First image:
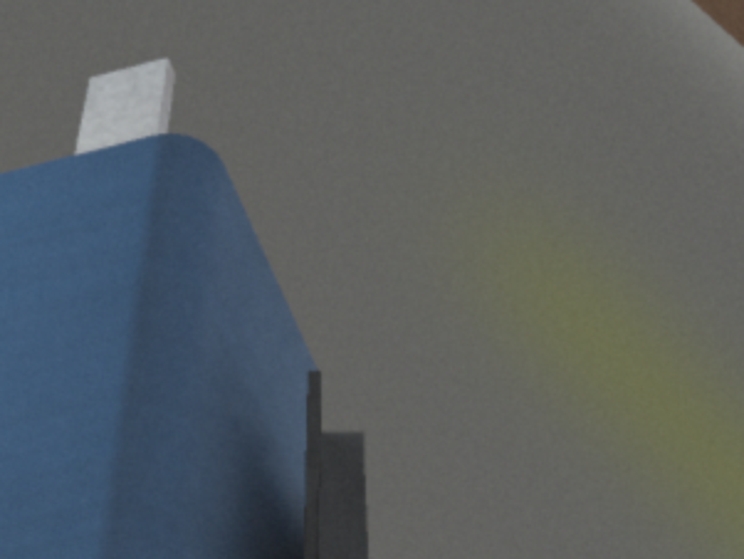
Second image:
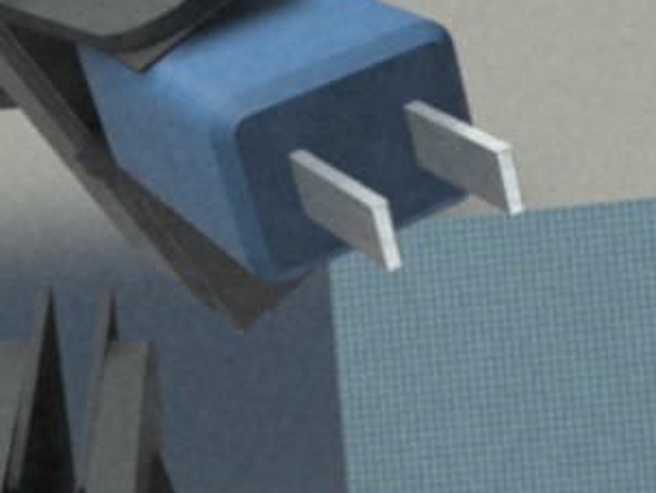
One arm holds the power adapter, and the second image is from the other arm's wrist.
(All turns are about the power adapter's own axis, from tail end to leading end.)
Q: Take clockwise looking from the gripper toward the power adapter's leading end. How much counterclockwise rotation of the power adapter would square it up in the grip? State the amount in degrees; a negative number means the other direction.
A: -18.1

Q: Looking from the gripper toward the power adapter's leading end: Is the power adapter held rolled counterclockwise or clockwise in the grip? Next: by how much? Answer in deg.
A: Counterclockwise, 18.1 degrees

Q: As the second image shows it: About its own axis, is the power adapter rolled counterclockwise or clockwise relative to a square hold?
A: Clockwise
